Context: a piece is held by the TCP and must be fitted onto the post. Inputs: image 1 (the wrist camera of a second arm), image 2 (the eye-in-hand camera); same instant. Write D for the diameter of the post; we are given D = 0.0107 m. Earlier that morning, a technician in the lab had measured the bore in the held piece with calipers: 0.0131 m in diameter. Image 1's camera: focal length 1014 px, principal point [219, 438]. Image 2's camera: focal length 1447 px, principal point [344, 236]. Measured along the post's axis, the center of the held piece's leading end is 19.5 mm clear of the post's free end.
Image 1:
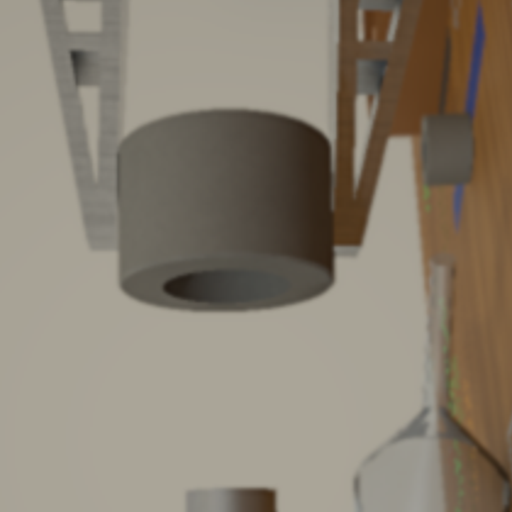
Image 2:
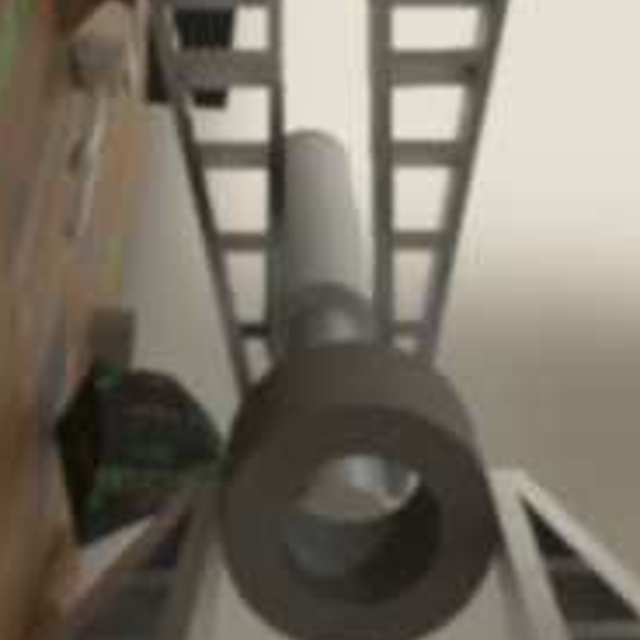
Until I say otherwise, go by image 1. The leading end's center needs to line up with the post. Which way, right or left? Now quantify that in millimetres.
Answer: 0 mm
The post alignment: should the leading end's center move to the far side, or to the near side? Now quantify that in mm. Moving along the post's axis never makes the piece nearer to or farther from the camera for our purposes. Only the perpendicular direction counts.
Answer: 18 mm to the far side
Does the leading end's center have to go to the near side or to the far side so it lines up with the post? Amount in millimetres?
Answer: 18 mm to the far side
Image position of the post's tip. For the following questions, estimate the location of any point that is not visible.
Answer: [231, 490]
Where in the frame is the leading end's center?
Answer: [226, 287]
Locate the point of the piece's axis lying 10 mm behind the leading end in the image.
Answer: [225, 192]
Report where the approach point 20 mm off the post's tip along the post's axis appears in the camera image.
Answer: [227, 322]
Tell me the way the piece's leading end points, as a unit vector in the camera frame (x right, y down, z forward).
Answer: [0.02, 0.99, -0.11]
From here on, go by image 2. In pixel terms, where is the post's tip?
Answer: [340, 530]
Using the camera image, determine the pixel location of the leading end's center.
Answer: [351, 455]
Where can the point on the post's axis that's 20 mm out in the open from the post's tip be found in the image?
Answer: [349, 637]
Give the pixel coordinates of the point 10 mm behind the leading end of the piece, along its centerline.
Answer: [357, 508]
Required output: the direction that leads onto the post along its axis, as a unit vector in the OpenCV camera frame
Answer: [-0.05, -0.29, 0.96]
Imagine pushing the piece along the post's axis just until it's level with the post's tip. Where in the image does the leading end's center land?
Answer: [341, 371]
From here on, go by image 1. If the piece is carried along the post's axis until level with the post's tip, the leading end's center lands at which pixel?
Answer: [230, 479]
